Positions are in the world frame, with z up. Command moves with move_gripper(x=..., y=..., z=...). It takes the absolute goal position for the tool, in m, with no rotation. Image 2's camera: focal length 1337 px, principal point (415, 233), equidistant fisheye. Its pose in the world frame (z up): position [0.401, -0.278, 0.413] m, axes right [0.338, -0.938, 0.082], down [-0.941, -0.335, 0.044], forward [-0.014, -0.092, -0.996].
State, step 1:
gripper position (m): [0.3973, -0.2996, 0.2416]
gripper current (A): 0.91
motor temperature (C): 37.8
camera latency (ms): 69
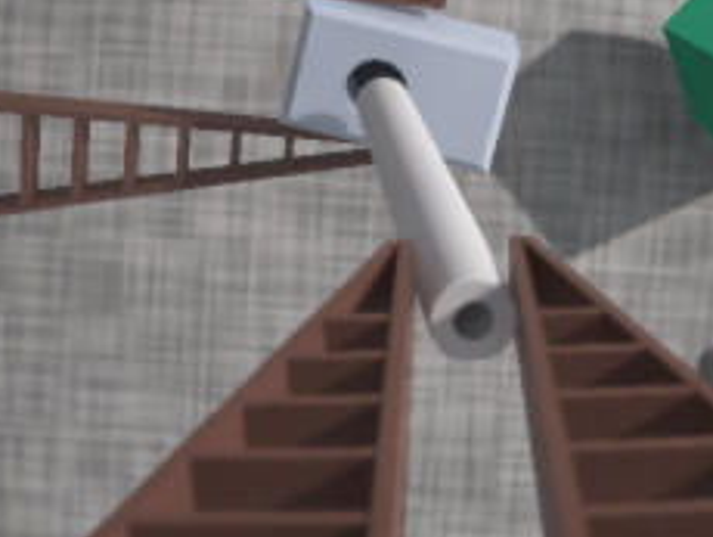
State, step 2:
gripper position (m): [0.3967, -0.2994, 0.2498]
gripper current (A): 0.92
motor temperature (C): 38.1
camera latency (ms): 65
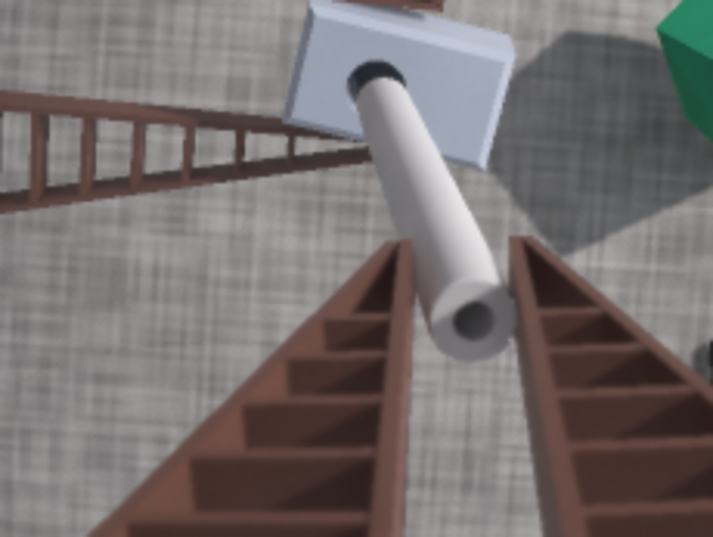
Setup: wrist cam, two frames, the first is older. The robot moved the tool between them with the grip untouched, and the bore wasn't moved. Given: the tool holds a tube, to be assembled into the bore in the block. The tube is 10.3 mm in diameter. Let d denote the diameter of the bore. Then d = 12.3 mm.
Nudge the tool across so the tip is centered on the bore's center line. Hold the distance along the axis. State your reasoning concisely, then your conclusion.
Now at [0.3967, -0.2994, 0.2498]
Move by [-0.0008, 0.0018, -0.0002]
x: 0.3967 - 0.0008 = 0.3959
y: -0.2994 + 0.0018 = -0.2976
z: 0.2498 - 0.0002 = 0.2496
=> move_gripper(x=0.3959, y=-0.2976, z=0.2496)
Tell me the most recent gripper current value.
0.92 A
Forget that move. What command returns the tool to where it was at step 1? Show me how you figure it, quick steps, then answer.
Now at [0.3967, -0.2994, 0.2498]
Move by [0.0006, -0.0002, -0.0082]
x: 0.3967 + 0.0006 = 0.3973
y: -0.2994 - 0.0002 = -0.2996
z: 0.2498 - 0.0082 = 0.2416
=> move_gripper(x=0.3973, y=-0.2996, z=0.2416)
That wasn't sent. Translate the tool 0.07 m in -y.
move_gripper(x=0.3967, y=-0.3694, z=0.2498)
